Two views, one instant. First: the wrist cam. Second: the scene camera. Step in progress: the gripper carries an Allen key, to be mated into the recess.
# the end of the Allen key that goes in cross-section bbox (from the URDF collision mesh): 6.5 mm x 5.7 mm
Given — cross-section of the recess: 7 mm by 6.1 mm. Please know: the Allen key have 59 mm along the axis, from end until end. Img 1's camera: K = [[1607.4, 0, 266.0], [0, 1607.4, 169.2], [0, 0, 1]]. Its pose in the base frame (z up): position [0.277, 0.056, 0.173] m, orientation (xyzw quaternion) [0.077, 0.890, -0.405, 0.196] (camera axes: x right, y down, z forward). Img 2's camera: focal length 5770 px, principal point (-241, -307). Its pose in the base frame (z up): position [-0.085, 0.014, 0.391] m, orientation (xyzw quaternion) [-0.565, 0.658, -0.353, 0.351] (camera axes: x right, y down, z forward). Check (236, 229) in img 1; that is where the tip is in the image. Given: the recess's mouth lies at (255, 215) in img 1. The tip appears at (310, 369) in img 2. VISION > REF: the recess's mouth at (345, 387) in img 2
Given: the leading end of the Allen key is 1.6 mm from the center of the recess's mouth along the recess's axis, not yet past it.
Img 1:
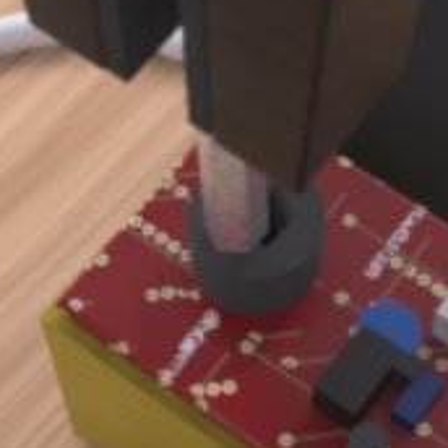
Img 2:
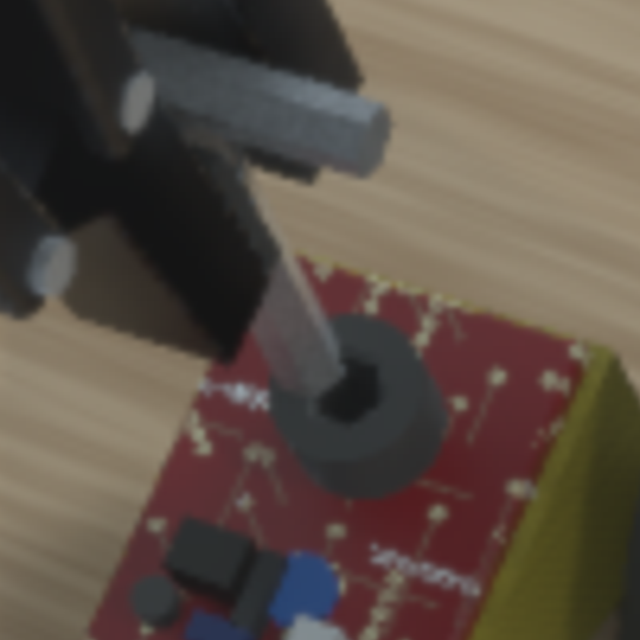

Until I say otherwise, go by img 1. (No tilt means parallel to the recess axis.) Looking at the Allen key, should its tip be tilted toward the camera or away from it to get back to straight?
away
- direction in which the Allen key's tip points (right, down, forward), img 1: [0.01, 0.53, 0.85]
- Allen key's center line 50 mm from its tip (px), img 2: (180, 108)
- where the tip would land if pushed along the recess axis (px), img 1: (236, 236)
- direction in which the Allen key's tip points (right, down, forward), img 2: [0.29, 0.53, 0.80]
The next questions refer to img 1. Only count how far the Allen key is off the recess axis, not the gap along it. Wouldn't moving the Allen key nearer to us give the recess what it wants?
No
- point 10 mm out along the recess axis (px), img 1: (255, 168)
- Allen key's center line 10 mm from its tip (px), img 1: (233, 178)
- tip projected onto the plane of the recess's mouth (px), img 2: (315, 376)
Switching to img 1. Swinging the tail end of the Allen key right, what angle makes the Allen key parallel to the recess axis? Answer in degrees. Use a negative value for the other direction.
+0.9
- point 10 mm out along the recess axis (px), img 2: (317, 341)
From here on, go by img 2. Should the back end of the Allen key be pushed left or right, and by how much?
Left, 2.3°
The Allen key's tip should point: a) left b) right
b
